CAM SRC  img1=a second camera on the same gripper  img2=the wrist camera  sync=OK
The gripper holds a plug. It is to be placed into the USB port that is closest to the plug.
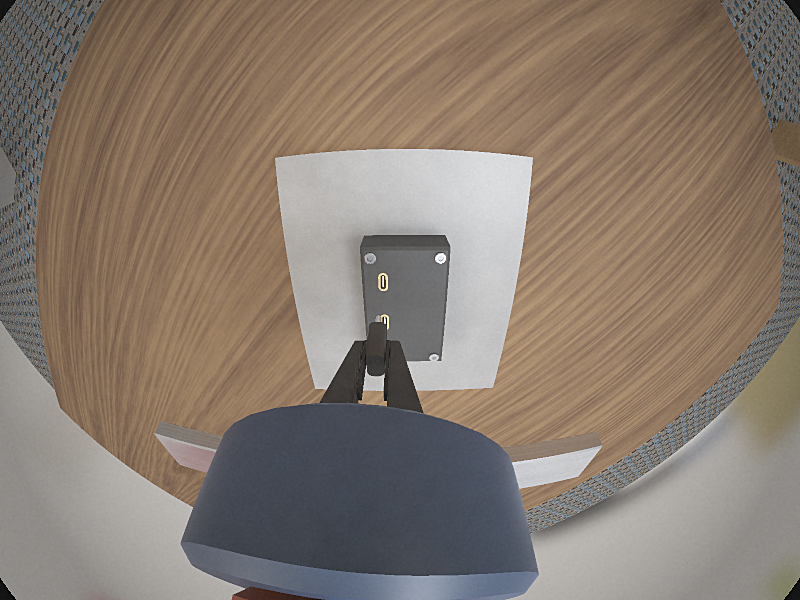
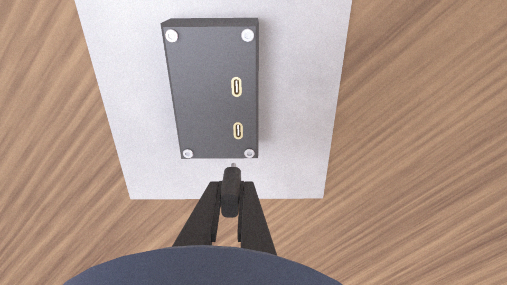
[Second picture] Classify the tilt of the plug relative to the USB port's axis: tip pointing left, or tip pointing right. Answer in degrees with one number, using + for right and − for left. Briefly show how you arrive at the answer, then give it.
Tip at (233, 170)
20 mm back along its center line: (230, 196)
If it were straight, that would be at (230, 198)
The difference has a component of 0.5 px left
At about 2.48 px/mm, that's 0.5 / 2.48 = 0.2 mm
Its back end leans asin(0.2 / 20) = 1° that way, so its tip points right
Final answer: 1

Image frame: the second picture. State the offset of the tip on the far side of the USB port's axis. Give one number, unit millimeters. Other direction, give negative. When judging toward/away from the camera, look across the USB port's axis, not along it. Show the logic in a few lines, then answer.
The second picture: tip at (233, 170), USB port at (238, 130)
The first picture: tip at (379, 322), USB port at (383, 282)
Let g be the gap along the axis, d the offset away from the second picture's camera, and s the offset to the right in the second picture
s ≈ -0.1 mm
In the second picture it looks 18.4 mm out along the axis: 0.46 g + 0.89 d = 18.4
In the first picture it looks 17.8 mm out along the axis: 0.44 g - 0.9 d + 0.01 s = 17.8
Solving: g = 40.2 mm, d = -0.1 mm
Final answer: -0.1

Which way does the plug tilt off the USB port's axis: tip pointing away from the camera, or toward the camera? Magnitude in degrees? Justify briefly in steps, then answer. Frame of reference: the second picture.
If it were straight, the plug would be seen about 35° from end-on
It's seen about 32° from end-on
Its back end leans 35 - 32 = 3° toward the camera, so its tip points away from the camera
Final answer: 3° away

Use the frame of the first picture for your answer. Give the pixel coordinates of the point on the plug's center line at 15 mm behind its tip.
(377, 345)

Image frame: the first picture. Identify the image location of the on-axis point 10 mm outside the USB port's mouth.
(382, 290)

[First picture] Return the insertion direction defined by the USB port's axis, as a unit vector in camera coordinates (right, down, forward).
[0.00, -0.49, 0.87]

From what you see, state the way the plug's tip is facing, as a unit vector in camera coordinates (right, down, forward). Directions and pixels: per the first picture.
[0.00, -0.55, 0.84]

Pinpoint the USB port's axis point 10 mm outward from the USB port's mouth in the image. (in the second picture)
(237, 139)

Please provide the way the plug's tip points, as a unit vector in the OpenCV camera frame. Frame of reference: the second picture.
[0.00, -0.44, 0.90]

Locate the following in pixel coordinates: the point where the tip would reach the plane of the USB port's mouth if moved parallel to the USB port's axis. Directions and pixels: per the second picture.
(237, 130)

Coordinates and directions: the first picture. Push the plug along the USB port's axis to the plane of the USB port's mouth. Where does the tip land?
(383, 282)
